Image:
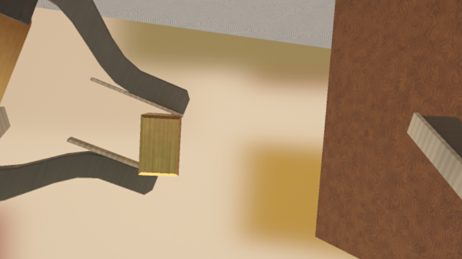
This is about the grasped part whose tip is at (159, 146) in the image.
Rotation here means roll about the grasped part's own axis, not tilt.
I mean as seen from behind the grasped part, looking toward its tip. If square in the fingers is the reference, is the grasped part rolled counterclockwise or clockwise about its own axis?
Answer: Clockwise
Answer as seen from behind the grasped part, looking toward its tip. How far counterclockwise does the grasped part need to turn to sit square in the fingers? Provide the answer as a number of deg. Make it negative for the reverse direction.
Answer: 19
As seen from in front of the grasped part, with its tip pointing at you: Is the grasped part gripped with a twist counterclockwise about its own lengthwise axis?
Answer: Yes
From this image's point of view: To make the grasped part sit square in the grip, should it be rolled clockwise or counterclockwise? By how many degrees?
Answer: Clockwise, 19 degrees
